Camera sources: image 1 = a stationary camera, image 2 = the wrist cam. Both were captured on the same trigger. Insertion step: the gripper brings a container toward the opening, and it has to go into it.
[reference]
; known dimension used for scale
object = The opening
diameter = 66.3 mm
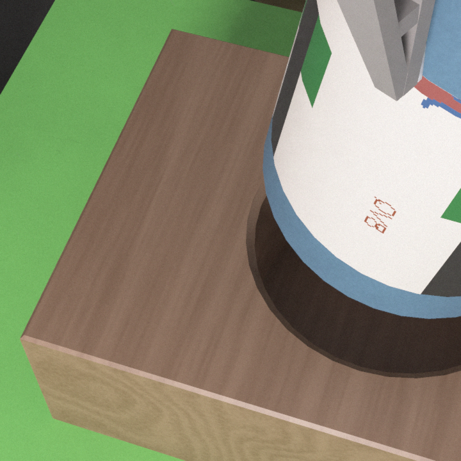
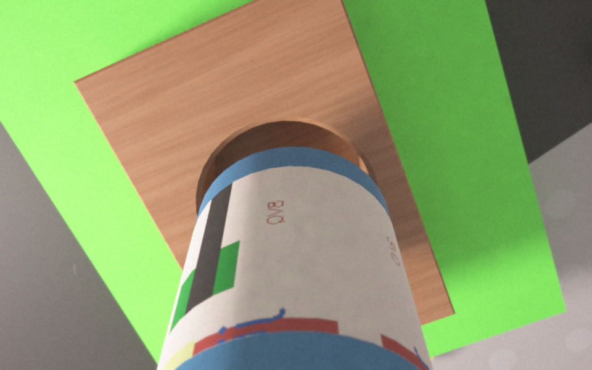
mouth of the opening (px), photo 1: [398, 237]
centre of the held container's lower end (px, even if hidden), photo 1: [411, 178]
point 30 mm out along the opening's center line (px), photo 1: [415, 160]
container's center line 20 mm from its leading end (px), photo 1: [438, 132]
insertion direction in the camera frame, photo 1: [0.02, 0.54, 0.84]
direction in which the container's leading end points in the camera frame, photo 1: [-0.12, 0.42, 0.90]
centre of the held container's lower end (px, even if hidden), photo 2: [293, 227]
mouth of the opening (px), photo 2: [287, 206]
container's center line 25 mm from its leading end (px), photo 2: [294, 277]
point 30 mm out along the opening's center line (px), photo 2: [288, 243]
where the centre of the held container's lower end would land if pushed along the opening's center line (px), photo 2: [292, 204]
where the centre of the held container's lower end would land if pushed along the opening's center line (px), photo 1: [400, 230]
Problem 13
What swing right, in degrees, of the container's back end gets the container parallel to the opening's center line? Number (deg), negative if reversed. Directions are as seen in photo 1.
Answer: -9
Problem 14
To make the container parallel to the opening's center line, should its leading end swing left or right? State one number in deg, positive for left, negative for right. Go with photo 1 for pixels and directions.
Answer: -9
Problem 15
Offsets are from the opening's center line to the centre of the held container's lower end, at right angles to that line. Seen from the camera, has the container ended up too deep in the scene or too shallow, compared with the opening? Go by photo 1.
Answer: Too deep
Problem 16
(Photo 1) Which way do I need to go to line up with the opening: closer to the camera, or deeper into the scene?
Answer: Closer to the camera.
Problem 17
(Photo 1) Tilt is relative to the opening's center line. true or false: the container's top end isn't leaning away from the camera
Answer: true
